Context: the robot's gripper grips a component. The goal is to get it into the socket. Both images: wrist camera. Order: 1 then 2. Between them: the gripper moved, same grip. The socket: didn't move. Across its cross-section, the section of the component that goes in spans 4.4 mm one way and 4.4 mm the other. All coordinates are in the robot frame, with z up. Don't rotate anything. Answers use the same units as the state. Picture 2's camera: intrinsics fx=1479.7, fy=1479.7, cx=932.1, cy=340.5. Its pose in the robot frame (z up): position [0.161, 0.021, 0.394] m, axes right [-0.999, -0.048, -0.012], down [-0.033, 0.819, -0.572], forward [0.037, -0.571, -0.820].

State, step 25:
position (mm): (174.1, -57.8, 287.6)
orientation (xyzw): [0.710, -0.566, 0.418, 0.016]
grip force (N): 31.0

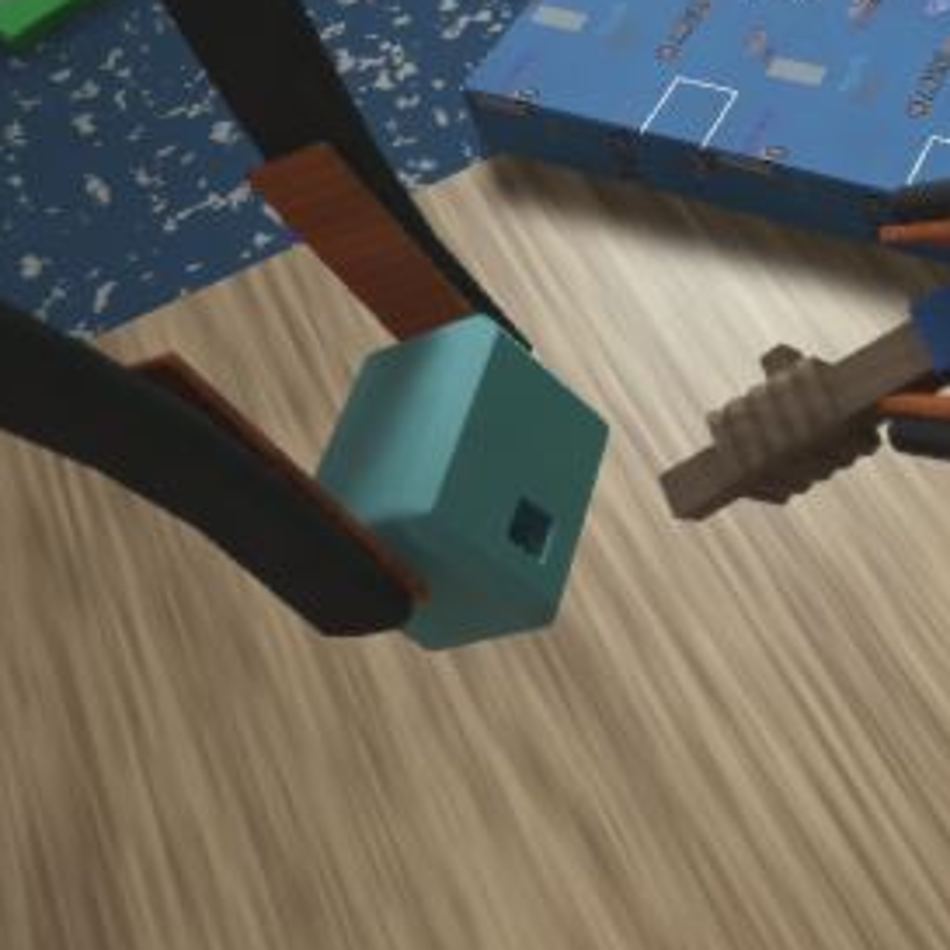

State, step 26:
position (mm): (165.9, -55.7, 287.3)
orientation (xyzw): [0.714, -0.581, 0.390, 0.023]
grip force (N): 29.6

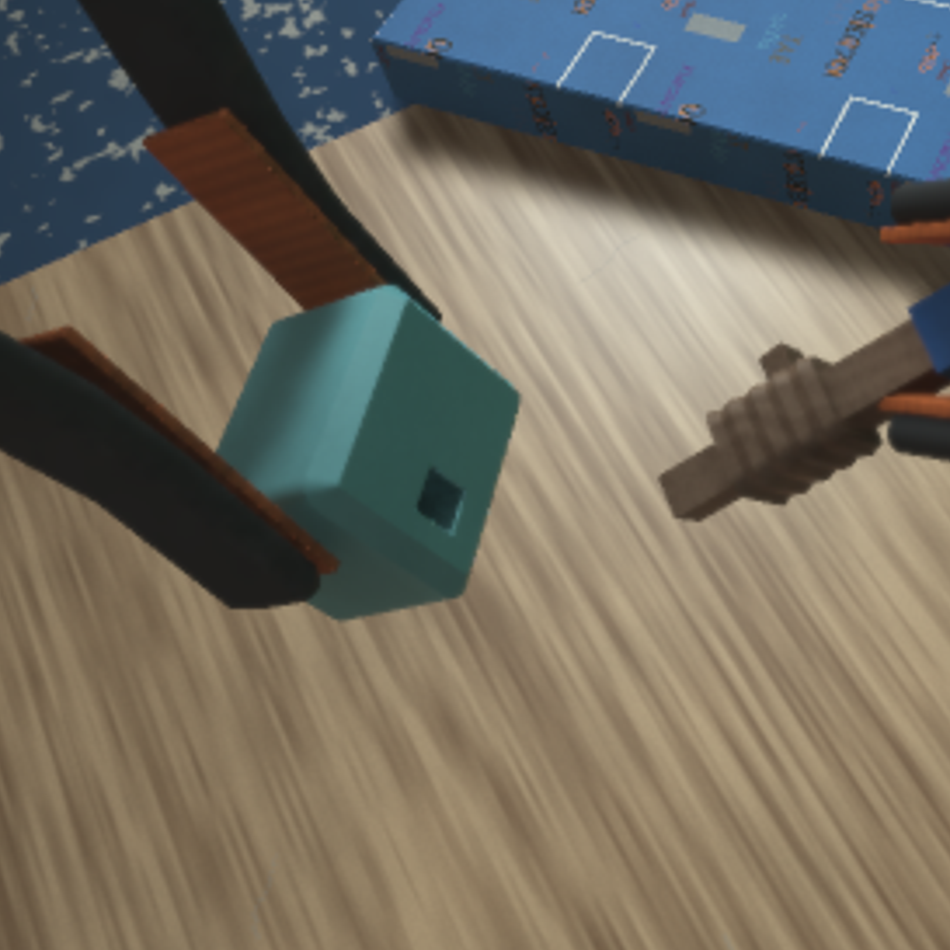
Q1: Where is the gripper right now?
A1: (165.9, -55.7, 287.3)
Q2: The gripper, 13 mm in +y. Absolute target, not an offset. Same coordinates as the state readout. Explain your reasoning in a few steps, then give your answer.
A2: Now at (165.9, -55.7, 287.3)
Move by (0.0, 13.0, 0.0)
x: 165.9 + 0.0 = 165.9
y: -55.7 + 13.0 = -42.7
z: 287.3 + 0.0 = 287.3
Answer: (165.9, -42.7, 287.3)
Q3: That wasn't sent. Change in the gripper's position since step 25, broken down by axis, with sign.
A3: (-8.2, 2.1, -0.3)
